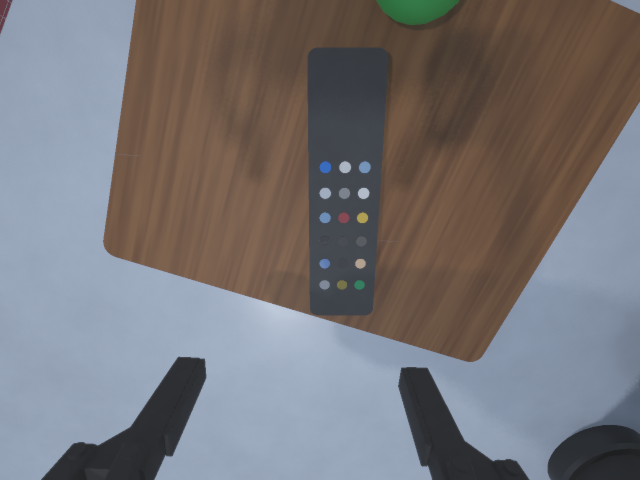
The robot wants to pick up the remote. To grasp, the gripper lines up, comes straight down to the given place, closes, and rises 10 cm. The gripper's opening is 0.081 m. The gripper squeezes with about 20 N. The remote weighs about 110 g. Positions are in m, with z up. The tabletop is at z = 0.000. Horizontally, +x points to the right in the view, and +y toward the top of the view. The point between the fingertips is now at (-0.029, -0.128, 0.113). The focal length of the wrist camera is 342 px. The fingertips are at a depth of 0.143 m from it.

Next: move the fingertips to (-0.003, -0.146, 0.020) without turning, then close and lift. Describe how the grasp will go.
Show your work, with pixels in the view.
Open fingertips: (289, 295) and (405, 301)
Their height above the table: 0.020 m
Way in: clear.
Between the pads: nothing. They close 0.002 m short of it.
Answer: The fingers miss it, and close on air.
